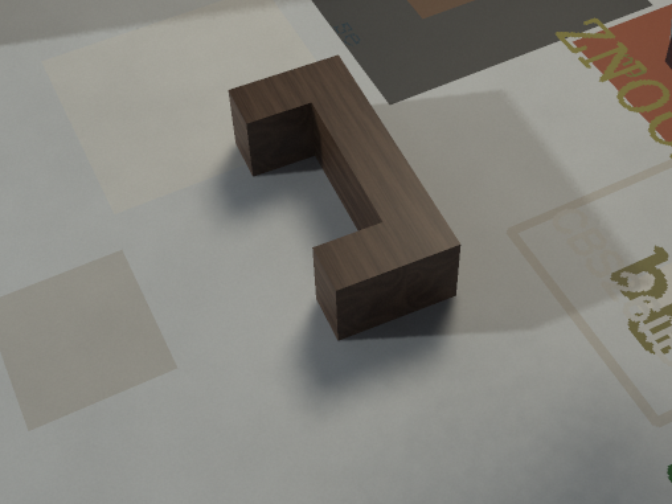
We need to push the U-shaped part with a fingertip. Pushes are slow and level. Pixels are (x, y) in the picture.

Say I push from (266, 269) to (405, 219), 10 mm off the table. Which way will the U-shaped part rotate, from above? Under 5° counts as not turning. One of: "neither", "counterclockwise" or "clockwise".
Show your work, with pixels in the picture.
In the picture, it goes mostly right.
The center of mass is at (351, 184). Projected to the push's height, it's at (351, 189).
The push's line passes below the center of mass.
Pushing right, below the center of mass, turns it counterclockwise.
Answer: counterclockwise
